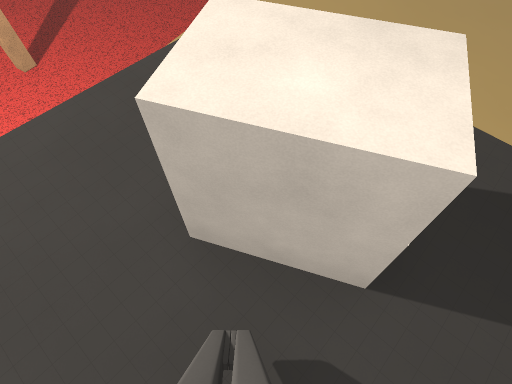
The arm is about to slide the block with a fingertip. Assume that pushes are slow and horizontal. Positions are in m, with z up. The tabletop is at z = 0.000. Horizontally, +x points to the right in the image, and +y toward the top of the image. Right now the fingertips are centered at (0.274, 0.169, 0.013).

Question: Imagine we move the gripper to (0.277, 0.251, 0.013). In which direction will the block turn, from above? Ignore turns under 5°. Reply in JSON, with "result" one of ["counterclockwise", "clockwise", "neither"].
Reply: {"result": "clockwise"}

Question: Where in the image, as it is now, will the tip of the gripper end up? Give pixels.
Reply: (242, 177)

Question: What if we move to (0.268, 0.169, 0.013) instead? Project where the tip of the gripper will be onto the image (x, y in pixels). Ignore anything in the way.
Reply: (217, 333)

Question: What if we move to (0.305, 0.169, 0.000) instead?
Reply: (300, 338)

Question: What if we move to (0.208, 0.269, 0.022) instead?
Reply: (122, 142)
